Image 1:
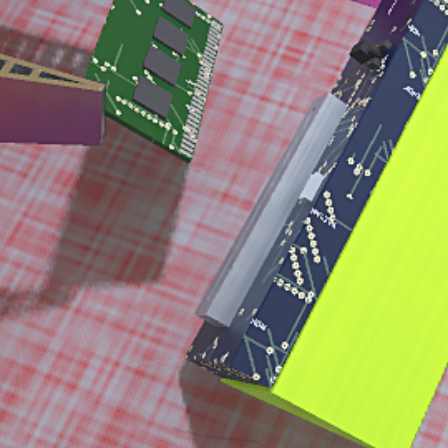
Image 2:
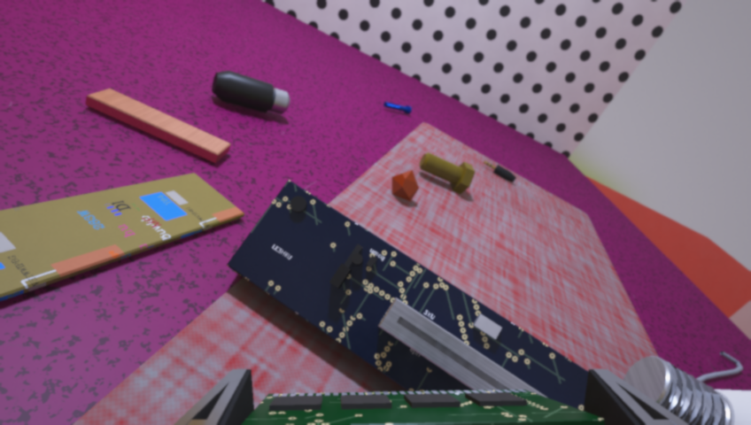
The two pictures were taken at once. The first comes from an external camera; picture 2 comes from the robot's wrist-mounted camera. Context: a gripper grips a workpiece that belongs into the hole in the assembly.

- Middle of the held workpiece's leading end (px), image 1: (207, 88)
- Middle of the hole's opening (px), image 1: (263, 199)
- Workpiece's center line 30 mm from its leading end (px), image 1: (113, 28)
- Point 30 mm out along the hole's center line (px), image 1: (169, 138)
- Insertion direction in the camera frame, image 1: [0.73, 0.52, 0.44]
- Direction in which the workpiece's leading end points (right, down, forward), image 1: [0.72, 0.46, 0.53]
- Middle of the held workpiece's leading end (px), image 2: (399, 394)
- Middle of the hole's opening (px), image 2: (486, 378)
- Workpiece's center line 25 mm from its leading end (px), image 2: (420, 418)
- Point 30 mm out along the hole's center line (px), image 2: (519, 399)
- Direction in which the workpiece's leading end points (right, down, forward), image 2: [-0.09, 0.26, 0.96]
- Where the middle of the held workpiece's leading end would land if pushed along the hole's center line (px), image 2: (395, 377)
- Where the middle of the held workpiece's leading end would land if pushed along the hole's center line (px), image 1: (280, 139)
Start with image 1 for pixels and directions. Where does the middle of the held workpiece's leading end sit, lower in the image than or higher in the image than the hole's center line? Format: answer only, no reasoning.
Higher
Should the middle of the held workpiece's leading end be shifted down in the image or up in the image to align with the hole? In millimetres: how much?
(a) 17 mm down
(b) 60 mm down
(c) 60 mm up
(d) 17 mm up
a
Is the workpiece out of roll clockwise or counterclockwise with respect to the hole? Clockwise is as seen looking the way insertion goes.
Counterclockwise
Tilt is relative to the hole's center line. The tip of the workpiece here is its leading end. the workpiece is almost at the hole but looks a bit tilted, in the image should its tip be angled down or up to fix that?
its tip should be angled down.
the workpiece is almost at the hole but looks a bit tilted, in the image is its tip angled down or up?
its tip is angled up.
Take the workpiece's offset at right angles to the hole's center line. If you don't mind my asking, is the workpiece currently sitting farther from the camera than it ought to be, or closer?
farther
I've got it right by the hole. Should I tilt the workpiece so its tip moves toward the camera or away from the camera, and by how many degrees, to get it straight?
Tip toward the camera, 5.5°
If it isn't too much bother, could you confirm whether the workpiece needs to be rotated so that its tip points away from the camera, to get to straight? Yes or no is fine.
No
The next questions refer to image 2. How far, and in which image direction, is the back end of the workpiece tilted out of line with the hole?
5.8° to the right
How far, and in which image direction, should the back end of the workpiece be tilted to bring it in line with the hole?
5.8° to the left
